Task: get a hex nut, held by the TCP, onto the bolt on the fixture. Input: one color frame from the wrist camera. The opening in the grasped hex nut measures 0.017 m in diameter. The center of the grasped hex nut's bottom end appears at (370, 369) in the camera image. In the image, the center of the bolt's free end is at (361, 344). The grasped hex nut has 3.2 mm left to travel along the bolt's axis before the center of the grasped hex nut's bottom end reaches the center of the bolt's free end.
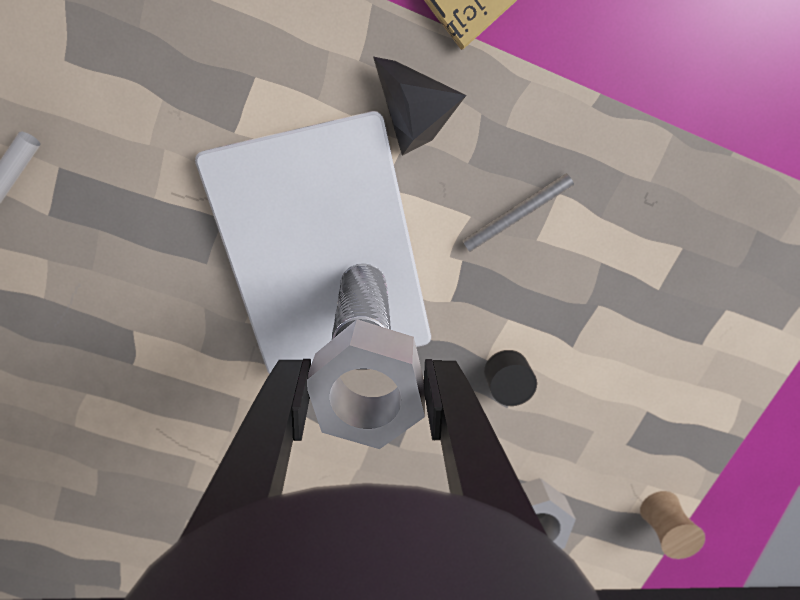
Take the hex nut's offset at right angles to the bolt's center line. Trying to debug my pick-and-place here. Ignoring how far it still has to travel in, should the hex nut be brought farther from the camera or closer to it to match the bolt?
Closer

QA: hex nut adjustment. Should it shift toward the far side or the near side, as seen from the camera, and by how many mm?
Near side, 5.4 mm

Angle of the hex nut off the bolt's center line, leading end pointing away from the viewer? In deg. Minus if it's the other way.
-3

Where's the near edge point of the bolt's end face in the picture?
(361, 319)

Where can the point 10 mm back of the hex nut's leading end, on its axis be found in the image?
(366, 391)

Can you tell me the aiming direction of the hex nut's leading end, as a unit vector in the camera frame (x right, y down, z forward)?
[0.05, -0.41, 0.91]

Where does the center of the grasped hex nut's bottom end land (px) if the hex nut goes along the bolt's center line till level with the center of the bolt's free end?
(371, 363)
